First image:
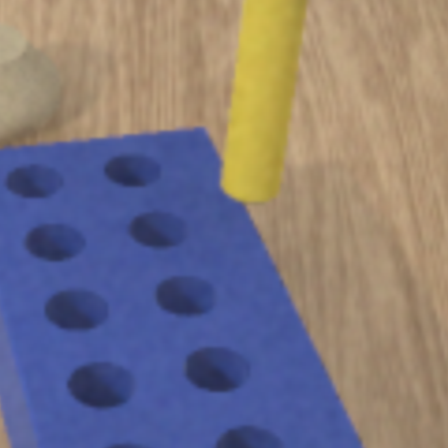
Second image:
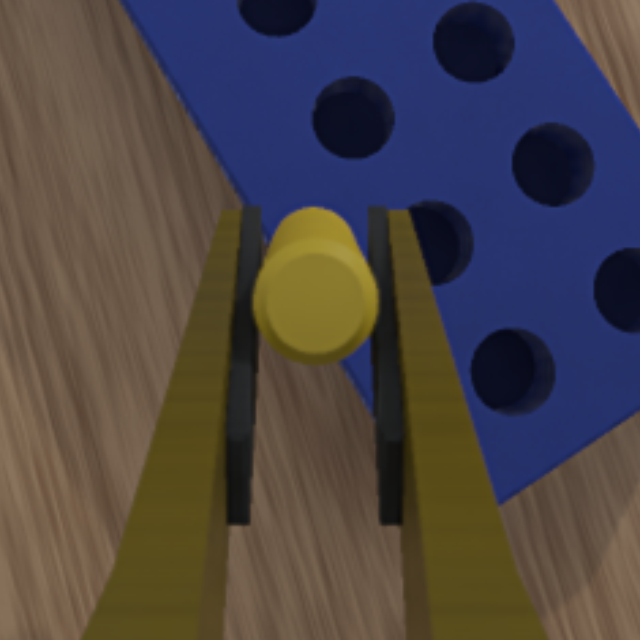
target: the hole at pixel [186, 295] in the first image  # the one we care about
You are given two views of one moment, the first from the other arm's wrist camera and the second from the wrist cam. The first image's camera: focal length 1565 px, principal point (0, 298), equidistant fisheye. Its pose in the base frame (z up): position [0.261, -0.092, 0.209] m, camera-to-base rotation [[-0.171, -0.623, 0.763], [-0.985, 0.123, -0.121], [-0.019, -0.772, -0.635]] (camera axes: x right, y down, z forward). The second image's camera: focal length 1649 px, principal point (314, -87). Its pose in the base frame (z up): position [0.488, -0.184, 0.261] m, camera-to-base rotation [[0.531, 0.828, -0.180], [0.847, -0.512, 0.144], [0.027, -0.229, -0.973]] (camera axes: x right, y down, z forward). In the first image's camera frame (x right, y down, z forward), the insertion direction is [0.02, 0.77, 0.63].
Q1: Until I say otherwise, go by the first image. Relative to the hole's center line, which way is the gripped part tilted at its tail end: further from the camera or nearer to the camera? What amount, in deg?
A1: 5 deg further
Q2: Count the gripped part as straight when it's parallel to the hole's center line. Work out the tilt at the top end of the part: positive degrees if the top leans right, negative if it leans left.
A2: +3°
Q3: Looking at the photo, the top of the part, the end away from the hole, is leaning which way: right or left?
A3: right
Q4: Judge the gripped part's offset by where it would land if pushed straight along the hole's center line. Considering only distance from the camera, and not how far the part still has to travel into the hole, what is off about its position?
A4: It is too far from the camera
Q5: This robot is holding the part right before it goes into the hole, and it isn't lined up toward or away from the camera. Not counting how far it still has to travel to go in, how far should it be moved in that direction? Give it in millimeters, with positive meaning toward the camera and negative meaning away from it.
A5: +16.8 mm
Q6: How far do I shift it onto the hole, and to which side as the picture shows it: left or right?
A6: 10.0 mm to the left
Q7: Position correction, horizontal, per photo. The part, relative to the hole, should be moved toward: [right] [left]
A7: Left
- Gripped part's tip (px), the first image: (249, 192)
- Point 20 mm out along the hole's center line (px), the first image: (192, 207)
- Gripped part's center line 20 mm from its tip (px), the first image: (262, 96)
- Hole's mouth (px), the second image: (353, 117)
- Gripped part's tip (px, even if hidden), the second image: (313, 249)
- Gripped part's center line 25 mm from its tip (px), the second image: (313, 263)
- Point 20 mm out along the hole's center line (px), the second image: (360, 101)
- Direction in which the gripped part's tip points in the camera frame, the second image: [0.00, 0.14, 0.99]
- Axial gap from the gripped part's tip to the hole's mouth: 12.4 mm
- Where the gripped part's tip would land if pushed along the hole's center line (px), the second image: (310, 252)
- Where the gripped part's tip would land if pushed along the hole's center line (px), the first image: (244, 244)
